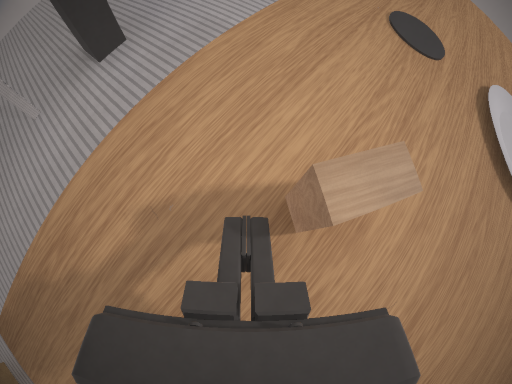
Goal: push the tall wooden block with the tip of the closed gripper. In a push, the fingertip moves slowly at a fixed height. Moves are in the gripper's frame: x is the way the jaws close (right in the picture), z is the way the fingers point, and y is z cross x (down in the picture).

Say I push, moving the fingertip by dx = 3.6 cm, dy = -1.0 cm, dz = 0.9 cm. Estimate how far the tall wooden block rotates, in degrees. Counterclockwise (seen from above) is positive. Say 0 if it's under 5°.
0

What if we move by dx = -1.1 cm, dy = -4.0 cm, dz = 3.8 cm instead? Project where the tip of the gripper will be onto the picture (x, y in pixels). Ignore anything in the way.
[229, 135]

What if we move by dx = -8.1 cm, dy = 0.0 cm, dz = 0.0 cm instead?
[119, 219]

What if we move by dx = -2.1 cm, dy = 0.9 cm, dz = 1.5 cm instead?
[214, 219]
